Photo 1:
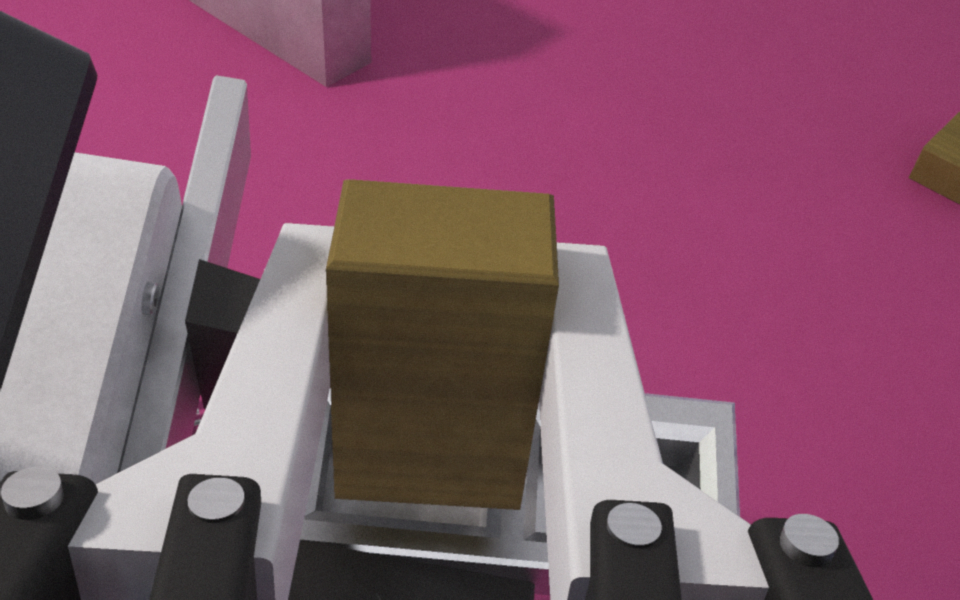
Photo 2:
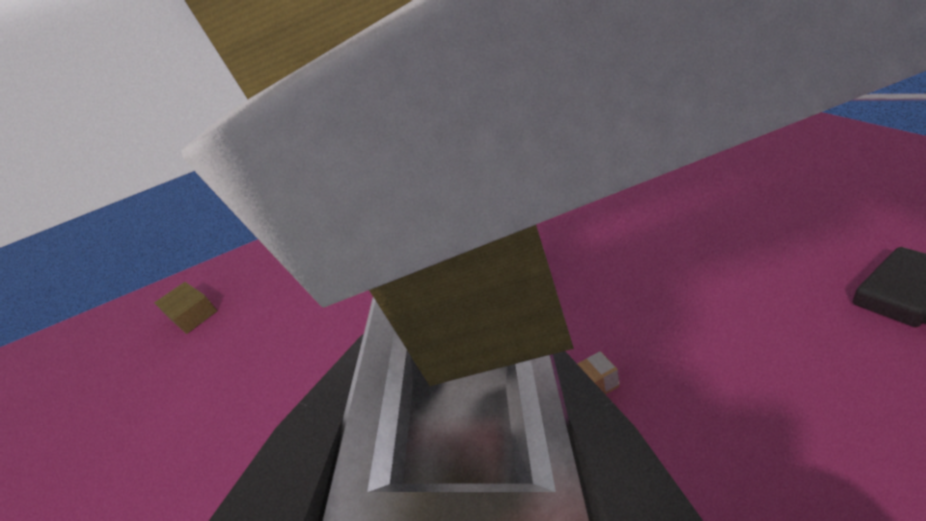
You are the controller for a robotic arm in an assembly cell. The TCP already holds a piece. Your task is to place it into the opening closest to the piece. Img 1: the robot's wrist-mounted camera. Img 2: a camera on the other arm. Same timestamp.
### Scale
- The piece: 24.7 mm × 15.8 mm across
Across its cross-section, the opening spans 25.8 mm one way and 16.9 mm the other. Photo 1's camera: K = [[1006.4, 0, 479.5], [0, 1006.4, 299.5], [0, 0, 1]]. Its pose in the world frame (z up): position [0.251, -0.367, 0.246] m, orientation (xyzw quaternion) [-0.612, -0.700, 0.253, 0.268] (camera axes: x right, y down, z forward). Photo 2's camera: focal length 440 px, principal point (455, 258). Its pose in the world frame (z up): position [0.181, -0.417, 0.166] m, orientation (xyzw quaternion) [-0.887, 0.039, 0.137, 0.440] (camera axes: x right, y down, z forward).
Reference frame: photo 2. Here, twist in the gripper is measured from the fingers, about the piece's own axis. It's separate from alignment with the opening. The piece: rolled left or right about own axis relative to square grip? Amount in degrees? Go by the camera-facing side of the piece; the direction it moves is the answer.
0.0°

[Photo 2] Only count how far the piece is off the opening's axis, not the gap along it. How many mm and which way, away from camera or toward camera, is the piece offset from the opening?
3.5 mm away from the camera.

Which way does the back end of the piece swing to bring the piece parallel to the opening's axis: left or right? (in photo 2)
right

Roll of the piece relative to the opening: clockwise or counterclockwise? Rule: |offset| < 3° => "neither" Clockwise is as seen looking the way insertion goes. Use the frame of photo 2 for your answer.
neither

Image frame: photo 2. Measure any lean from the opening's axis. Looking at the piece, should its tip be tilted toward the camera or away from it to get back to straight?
toward
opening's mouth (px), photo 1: (407, 460)
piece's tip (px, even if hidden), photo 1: (430, 460)
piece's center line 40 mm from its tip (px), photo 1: (445, 238)
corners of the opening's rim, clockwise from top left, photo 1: (330, 400), (494, 416), (487, 523), (314, 507)
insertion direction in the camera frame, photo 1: [-0.10, 0.45, 0.89]
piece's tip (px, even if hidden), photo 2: (491, 296)
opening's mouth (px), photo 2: (460, 385)
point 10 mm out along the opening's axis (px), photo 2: (460, 332)
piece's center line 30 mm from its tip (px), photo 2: (391, 61)
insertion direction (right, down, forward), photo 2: [0.00, 0.83, 0.56]
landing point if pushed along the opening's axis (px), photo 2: (487, 367)
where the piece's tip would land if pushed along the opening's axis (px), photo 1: (426, 487)
